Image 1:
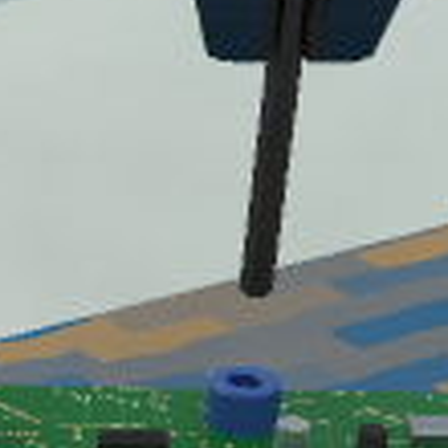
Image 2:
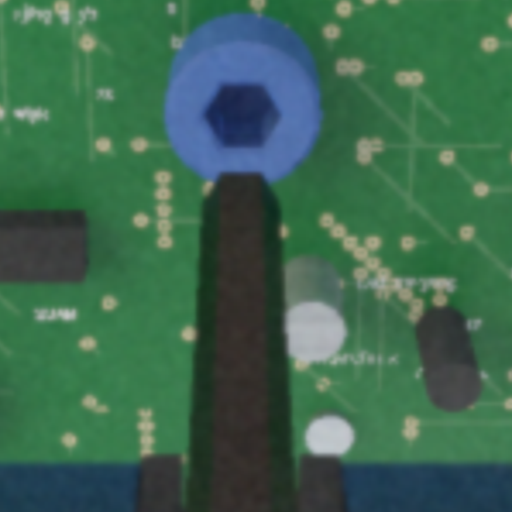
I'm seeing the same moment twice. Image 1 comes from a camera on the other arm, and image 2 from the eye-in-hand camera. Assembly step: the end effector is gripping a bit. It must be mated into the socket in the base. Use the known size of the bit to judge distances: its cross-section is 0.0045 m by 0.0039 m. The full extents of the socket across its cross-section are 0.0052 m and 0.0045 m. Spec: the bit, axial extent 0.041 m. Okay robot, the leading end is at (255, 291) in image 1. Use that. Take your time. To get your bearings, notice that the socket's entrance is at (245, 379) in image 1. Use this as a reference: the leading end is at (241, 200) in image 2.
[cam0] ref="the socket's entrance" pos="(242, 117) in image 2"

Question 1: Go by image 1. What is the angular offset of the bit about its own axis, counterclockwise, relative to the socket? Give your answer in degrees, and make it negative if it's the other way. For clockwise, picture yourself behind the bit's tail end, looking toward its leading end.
0
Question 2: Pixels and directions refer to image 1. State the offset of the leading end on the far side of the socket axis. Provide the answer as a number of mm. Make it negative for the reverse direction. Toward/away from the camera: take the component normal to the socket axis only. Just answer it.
0
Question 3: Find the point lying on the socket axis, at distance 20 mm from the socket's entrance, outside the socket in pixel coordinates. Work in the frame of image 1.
(260, 244)
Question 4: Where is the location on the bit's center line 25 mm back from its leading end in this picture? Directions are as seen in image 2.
(241, 435)
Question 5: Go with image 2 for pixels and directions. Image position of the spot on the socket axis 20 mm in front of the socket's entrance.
(239, 251)
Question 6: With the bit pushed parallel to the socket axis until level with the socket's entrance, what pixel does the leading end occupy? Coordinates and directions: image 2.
(242, 118)
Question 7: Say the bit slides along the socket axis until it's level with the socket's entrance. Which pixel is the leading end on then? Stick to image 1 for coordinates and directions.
(245, 379)
